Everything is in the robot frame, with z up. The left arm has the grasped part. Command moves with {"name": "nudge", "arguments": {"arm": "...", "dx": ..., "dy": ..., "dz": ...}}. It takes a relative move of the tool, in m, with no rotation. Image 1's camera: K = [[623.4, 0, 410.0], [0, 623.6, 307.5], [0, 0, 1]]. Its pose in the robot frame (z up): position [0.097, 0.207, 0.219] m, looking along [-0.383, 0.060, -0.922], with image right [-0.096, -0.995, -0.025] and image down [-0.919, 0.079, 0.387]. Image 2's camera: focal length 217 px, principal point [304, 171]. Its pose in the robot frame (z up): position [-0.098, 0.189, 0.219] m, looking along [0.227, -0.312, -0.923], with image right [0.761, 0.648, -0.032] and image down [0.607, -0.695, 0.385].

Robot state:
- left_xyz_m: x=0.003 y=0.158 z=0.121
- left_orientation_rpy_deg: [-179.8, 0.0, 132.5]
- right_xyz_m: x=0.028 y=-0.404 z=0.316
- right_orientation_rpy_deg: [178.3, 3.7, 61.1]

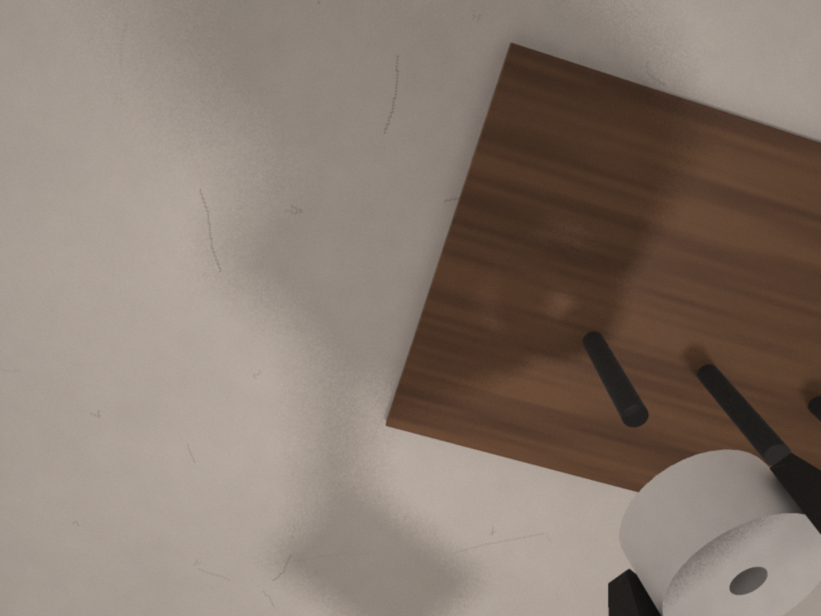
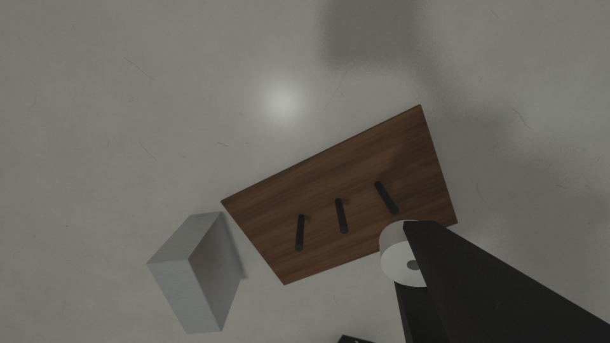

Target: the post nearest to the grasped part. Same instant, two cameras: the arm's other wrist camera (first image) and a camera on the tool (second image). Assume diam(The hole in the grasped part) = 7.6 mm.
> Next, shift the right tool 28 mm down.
{"name": "nudge", "arguments": {"arm": "right", "dx": 0.000, "dy": 0.000, "dz": -0.028}}
